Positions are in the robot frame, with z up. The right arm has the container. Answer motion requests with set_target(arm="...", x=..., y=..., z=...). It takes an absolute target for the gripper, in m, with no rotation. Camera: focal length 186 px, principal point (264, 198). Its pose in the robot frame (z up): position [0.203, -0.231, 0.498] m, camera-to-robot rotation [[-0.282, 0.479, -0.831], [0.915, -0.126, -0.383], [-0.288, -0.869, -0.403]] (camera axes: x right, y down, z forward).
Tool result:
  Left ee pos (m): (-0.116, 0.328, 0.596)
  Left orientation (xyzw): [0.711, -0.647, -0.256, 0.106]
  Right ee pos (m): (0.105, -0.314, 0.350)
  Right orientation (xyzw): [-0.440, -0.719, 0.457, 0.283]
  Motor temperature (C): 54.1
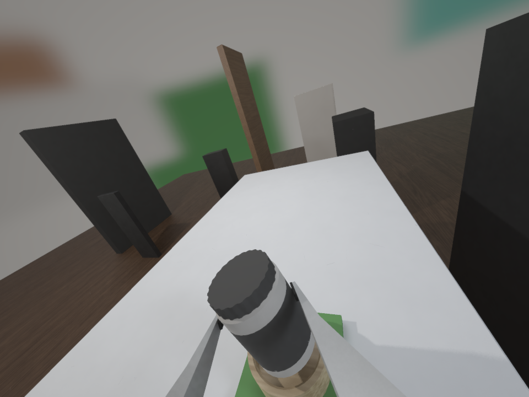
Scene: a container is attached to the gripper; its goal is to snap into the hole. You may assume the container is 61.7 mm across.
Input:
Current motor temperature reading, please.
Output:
54.1 C
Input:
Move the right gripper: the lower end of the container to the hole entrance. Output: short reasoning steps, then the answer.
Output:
Now at (0.105, -0.314, 0.350)
Move by (-0.003, -0.005, -0.015)
x: 0.105 - 0.003 = 0.102
y: -0.314 - 0.005 = -0.319
z: 0.350 - 0.015 = 0.335
Answer: set_target(arm="right", x=0.102, y=-0.319, z=0.335)
